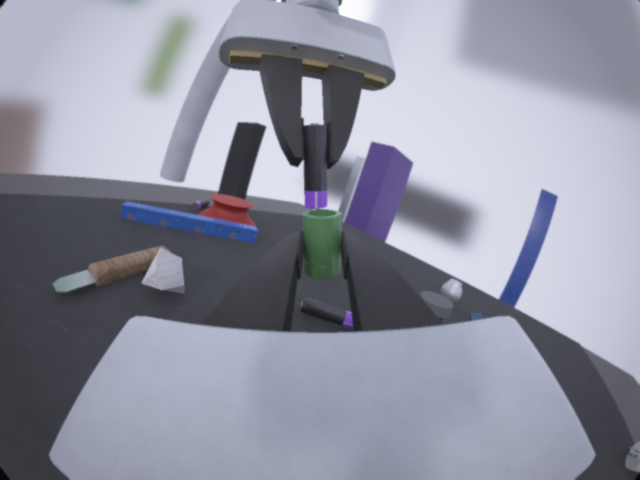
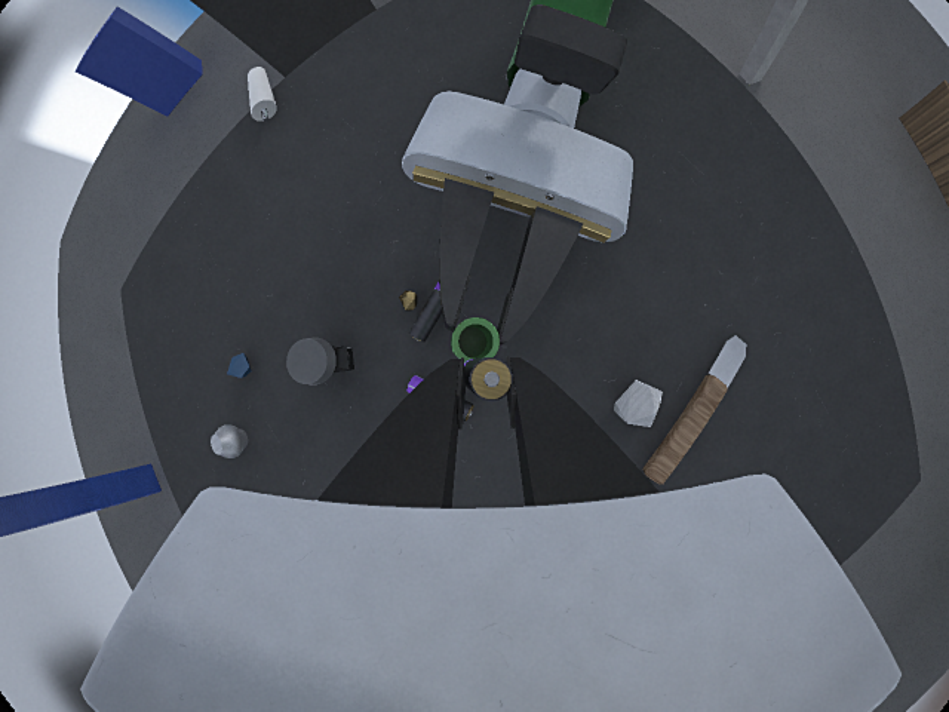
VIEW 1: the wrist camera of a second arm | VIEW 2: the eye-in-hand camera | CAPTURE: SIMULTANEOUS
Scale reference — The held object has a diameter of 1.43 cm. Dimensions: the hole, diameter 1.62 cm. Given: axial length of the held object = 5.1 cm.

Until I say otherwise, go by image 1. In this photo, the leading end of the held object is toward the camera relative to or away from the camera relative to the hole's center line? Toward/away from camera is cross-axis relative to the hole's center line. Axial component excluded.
away

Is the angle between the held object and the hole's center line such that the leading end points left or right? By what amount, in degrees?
right, 0.7°

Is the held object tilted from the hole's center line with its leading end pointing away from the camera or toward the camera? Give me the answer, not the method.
away

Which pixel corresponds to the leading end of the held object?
[316, 206]

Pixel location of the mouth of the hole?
[322, 212]

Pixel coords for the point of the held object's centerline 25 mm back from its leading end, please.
[315, 166]

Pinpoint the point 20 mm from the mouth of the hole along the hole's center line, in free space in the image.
[322, 177]

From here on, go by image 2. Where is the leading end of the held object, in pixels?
[475, 374]

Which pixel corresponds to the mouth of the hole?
[475, 341]

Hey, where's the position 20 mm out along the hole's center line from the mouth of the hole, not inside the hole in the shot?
[480, 340]

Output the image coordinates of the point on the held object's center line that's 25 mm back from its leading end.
[482, 376]

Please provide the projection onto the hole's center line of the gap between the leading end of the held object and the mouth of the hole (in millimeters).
0.9 mm

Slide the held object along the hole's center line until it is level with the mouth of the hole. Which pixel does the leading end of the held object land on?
[475, 374]

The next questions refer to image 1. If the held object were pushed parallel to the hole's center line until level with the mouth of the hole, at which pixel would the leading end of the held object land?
[316, 207]
